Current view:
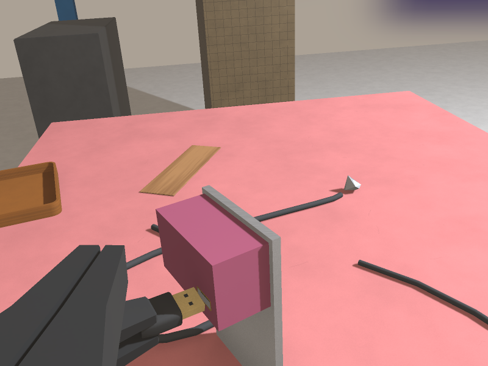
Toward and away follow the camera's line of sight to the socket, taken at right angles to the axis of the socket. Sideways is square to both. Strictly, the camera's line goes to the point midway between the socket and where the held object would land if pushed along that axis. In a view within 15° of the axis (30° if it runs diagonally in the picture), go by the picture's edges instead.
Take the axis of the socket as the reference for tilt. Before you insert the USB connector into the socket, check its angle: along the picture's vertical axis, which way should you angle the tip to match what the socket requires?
Up

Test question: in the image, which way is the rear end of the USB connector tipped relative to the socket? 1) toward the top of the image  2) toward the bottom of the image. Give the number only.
1

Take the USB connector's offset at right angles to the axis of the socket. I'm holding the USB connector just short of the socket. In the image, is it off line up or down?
up

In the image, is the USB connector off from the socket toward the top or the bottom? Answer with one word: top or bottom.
top
